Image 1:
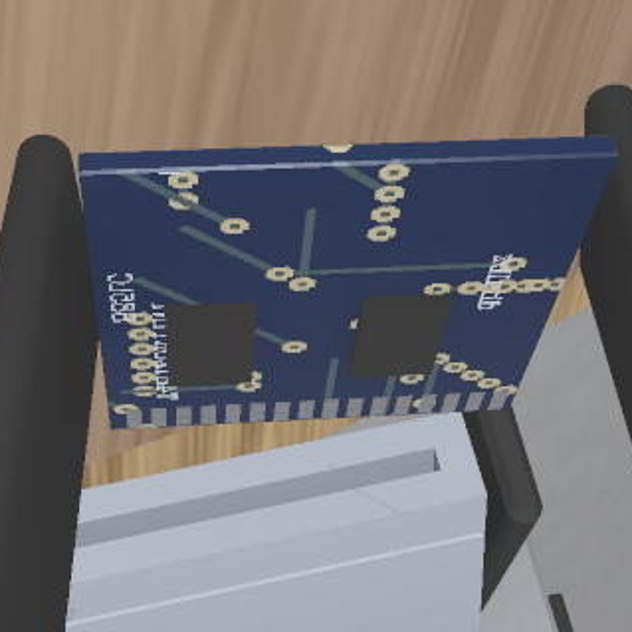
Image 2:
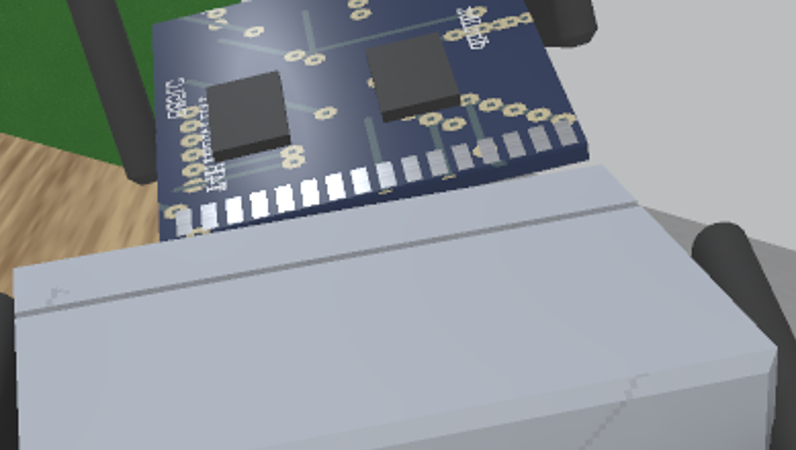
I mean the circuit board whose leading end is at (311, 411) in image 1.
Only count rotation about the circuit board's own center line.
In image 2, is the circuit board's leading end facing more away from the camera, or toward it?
Toward
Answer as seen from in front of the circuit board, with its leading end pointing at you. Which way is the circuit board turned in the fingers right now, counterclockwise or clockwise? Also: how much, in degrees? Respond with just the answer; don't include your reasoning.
Clockwise, 1°
